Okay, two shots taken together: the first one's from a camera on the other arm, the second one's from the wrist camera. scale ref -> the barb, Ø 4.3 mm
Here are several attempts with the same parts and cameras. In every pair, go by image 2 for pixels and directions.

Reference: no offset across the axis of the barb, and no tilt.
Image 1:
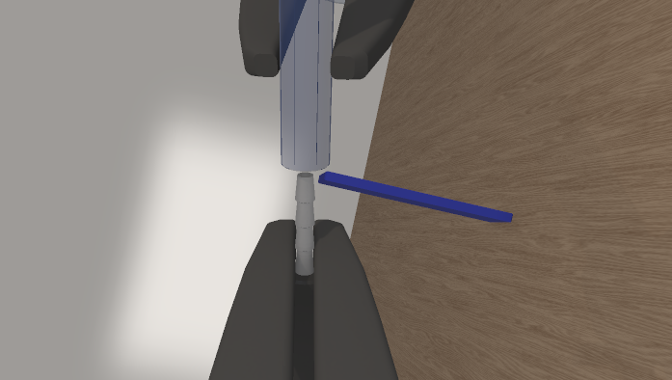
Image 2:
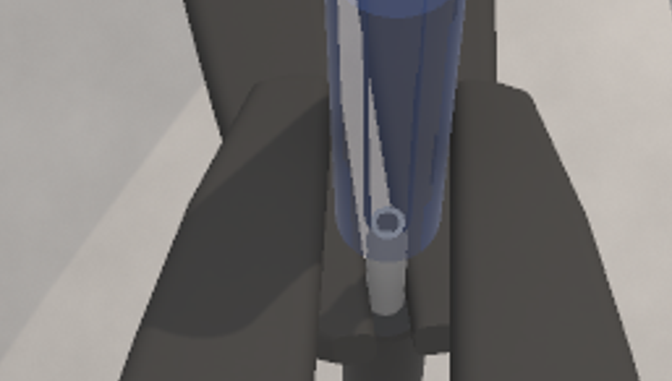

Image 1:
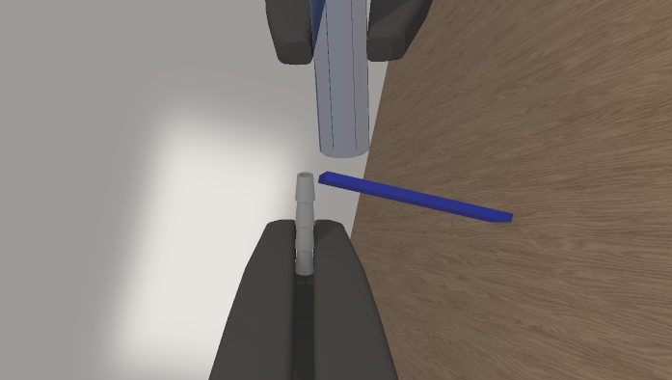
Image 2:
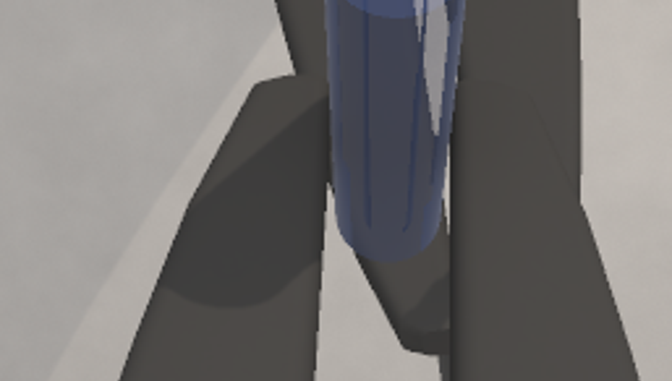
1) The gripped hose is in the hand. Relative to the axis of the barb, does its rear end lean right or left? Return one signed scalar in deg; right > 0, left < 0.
4
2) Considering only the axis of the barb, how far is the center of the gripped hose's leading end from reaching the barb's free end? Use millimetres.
5.9 mm

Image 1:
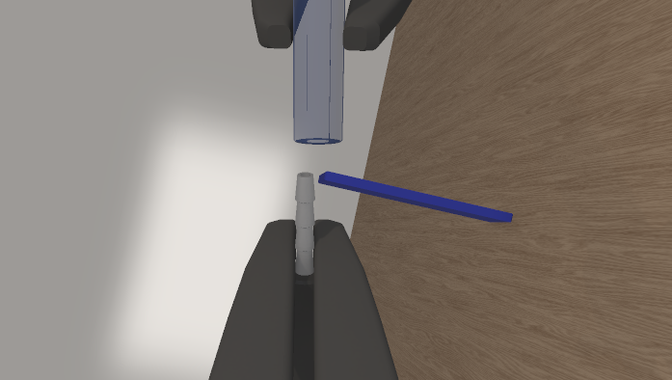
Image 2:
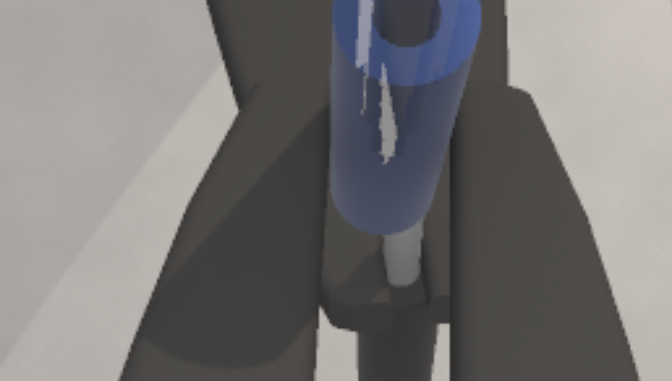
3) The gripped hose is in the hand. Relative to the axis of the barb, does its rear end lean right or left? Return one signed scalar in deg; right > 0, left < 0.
2
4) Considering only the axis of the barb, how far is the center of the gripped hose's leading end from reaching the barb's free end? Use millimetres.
6.8 mm

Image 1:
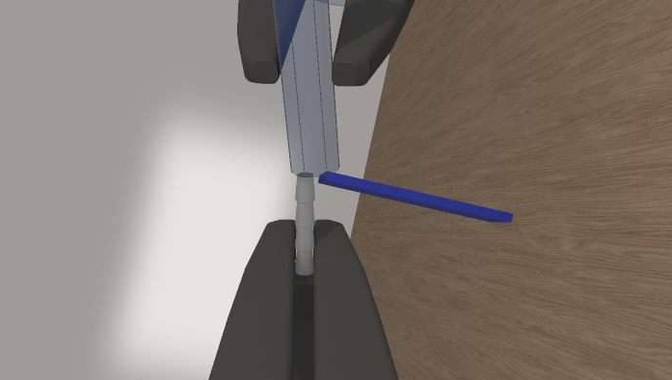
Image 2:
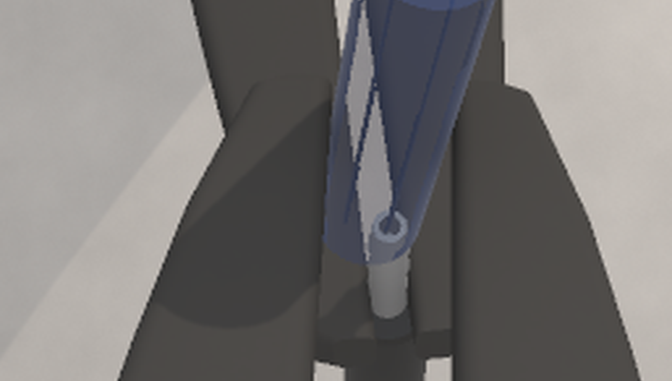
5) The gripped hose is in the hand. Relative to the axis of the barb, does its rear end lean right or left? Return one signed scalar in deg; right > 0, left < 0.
5
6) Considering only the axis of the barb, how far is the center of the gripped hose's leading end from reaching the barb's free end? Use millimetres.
1.5 mm

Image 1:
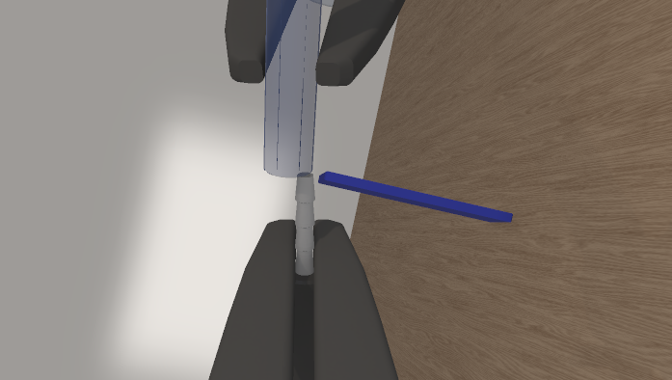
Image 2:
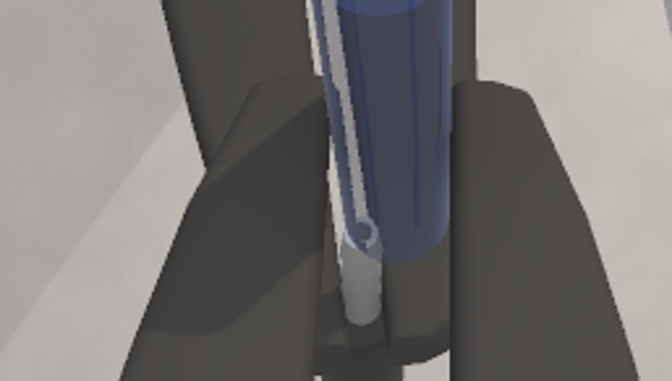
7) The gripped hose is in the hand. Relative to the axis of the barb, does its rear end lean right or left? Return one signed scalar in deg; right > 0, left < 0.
-2
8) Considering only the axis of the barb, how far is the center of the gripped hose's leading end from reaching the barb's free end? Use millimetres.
1.5 mm
